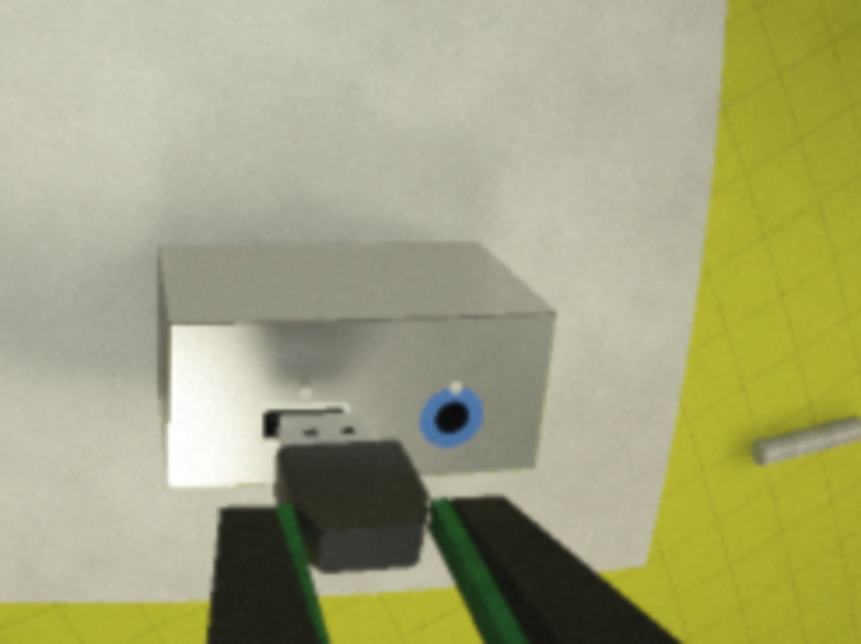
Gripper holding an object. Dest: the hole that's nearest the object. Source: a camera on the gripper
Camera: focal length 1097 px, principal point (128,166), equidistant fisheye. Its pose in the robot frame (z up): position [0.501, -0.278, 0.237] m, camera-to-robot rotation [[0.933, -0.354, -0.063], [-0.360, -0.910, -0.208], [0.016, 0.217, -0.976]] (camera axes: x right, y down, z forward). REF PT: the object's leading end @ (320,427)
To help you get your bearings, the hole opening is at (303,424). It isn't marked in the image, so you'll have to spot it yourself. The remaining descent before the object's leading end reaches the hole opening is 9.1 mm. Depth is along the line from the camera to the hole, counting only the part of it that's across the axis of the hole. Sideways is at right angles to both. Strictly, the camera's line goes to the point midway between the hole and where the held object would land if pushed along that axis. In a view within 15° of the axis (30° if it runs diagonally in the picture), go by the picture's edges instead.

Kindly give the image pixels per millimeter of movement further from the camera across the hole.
5.8
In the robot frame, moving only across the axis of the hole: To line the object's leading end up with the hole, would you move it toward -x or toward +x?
-x
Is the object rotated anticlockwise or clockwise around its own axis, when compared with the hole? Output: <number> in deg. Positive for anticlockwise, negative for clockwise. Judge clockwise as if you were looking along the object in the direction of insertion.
0
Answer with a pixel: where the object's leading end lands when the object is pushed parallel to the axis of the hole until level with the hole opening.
(309,400)
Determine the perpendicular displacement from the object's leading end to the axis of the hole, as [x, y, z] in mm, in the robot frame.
[-2.1, -3.4, 0.0]
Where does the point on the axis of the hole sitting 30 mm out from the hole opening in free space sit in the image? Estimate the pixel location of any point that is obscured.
(341,525)
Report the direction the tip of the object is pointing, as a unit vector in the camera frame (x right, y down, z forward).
[-0.04, -0.25, 0.97]
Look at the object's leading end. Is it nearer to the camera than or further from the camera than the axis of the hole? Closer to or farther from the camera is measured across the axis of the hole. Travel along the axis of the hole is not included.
nearer
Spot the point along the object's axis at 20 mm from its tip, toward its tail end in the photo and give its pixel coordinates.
(350,499)
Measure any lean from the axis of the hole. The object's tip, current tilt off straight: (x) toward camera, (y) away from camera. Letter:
x
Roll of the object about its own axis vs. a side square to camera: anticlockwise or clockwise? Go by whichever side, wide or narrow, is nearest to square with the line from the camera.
clockwise
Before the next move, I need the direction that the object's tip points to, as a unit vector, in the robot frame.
[-0.01, 0.04, -1.00]
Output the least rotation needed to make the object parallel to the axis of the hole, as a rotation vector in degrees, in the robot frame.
[-2, 0, 0]
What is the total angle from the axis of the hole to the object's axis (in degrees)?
2
